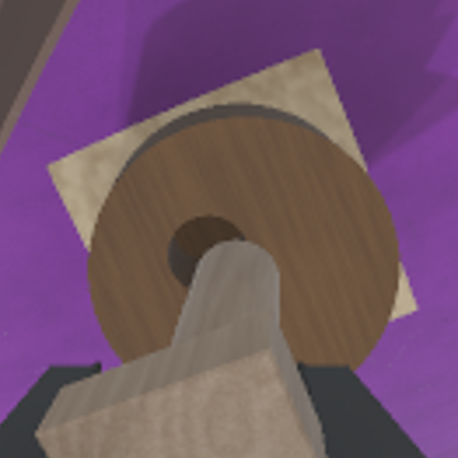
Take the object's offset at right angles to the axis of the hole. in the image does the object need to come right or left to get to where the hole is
left
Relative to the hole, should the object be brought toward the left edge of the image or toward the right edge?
It should be brought toward the left edge.
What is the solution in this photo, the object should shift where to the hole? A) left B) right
A
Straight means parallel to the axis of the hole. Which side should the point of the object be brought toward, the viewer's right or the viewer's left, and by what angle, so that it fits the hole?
The viewer's left, 5°
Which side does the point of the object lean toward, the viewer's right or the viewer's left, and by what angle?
The viewer's right, 5°
